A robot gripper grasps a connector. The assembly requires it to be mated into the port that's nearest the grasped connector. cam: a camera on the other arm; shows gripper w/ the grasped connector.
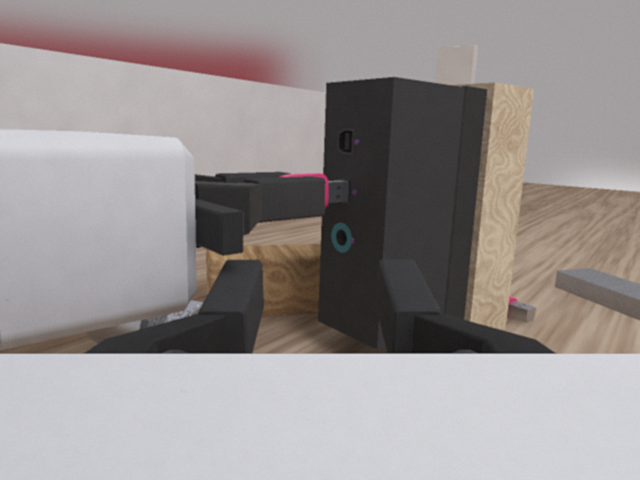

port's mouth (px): (343, 190)
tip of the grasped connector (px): (343, 190)
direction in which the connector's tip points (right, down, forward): [0.77, -0.11, 0.62]
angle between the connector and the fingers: 0.5°
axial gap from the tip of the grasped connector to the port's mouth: 0.000 m
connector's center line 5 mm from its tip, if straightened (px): (333, 191)
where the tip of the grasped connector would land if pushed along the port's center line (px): (343, 190)
